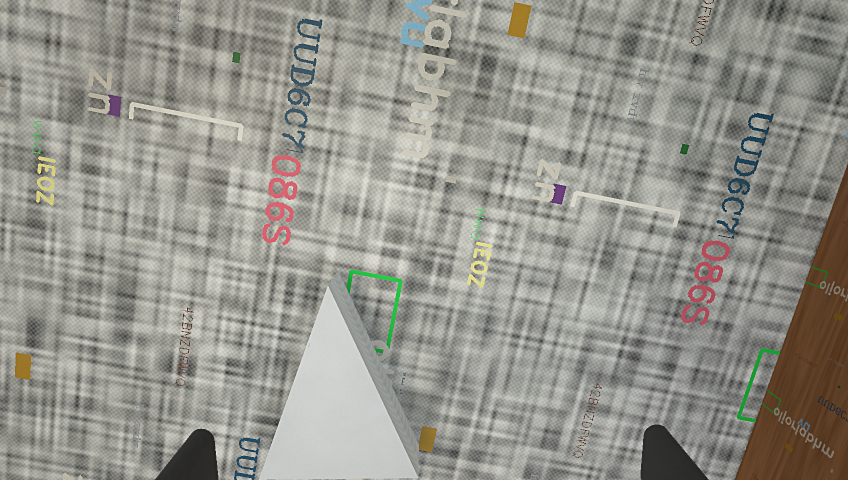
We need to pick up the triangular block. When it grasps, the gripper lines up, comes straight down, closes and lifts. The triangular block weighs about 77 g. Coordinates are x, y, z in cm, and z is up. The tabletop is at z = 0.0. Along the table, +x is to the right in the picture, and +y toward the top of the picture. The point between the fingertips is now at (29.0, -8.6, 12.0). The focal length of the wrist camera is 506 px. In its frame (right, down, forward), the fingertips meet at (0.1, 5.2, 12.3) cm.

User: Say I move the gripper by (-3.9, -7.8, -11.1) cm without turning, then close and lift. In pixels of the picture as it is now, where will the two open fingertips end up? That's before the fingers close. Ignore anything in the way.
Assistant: (242, 458) and (450, 456)

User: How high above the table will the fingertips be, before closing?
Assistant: 0.9 cm

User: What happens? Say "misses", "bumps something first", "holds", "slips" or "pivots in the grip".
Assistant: holds
